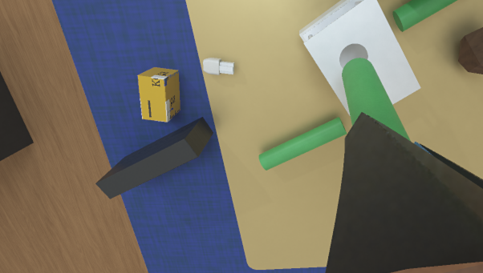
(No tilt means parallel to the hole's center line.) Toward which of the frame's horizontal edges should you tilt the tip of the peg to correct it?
Toward the bottom edge
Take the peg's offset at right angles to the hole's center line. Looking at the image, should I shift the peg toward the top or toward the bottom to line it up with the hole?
Shift it toward the top of the image.
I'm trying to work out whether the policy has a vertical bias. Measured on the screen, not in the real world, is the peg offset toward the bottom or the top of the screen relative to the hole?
Bottom
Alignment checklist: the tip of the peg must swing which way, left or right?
left
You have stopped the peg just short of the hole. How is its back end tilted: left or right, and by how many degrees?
Left, 3°
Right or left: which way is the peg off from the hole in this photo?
It's off to the left.
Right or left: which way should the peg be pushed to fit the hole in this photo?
It should be pushed to the right.
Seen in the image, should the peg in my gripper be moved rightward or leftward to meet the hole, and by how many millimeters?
Rightward, 2.3 mm
